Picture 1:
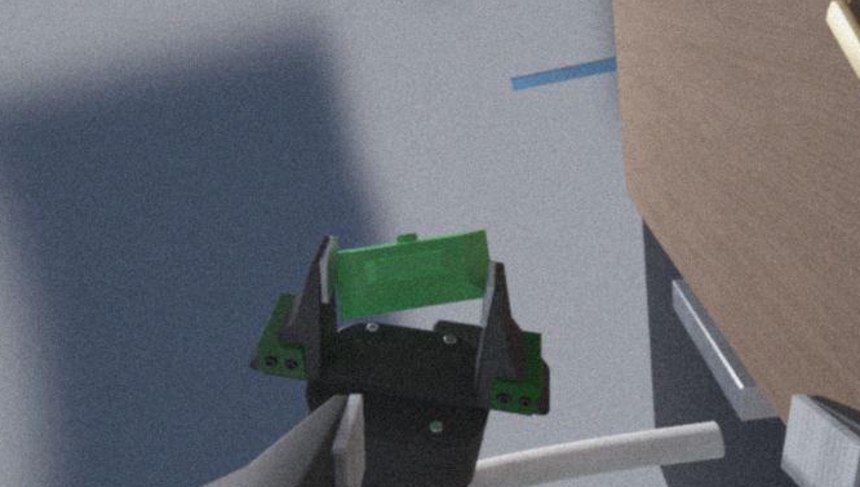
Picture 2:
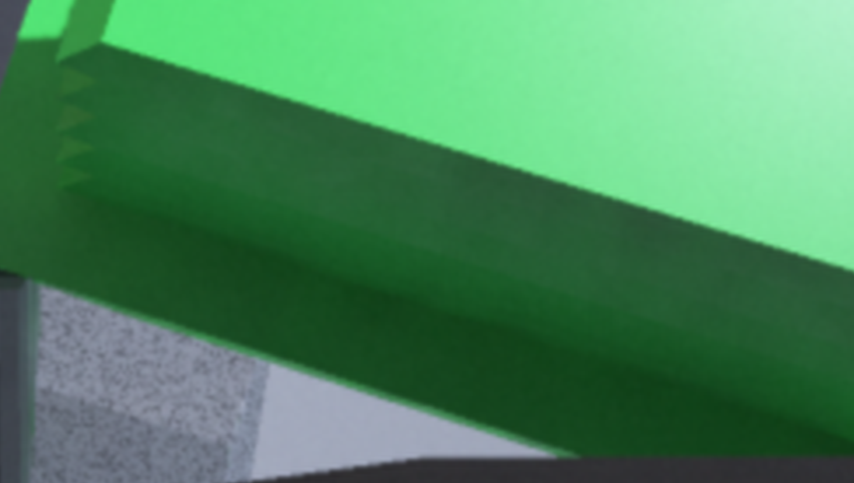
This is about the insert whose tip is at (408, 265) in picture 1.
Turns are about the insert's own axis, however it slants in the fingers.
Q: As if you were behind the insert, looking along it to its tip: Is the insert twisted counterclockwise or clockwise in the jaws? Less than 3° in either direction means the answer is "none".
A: clockwise
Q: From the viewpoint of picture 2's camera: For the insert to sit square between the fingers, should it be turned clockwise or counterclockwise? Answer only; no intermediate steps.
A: counterclockwise
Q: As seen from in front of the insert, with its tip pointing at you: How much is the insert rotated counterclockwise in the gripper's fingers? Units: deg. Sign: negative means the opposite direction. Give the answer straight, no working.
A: 18
